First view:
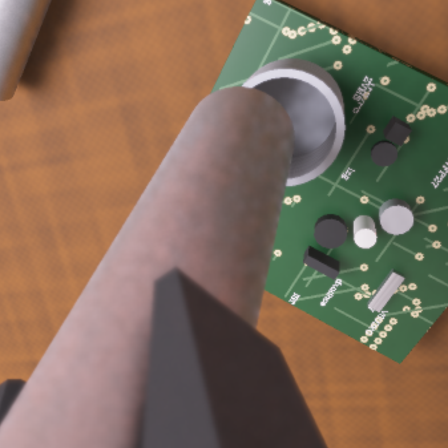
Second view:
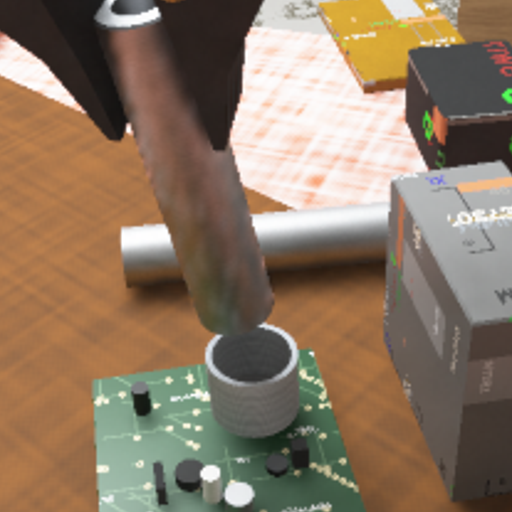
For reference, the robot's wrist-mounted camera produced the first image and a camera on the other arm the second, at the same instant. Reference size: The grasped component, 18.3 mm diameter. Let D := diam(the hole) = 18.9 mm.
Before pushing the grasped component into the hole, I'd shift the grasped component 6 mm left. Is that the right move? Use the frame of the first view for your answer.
Not yet. That move goes the wrong way. Tilt the grasped component's rear end 10.7° up in the image, pivoting on its tip. Shift the grasped component 6 mm right. Then guide it straight in.
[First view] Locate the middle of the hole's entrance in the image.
[282, 129]
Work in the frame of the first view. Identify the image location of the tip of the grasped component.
[239, 138]
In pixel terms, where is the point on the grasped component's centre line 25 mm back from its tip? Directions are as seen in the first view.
[209, 214]
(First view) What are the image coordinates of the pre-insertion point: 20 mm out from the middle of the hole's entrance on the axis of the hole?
[271, 158]
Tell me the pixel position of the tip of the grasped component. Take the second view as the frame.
[235, 306]
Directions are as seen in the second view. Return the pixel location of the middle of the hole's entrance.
[251, 353]
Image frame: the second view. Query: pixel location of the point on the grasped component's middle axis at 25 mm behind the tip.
[211, 228]
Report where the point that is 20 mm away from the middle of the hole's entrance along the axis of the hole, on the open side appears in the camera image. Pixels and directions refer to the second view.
[247, 288]
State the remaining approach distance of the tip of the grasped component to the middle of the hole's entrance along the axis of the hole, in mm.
10 mm
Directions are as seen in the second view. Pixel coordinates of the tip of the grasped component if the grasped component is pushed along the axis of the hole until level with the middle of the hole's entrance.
[238, 338]
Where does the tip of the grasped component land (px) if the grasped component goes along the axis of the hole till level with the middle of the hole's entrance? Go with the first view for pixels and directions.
[247, 125]
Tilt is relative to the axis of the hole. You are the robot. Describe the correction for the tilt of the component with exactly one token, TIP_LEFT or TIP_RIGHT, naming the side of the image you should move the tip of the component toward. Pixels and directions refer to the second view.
TIP_LEFT
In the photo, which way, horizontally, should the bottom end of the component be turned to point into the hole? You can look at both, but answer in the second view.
Left
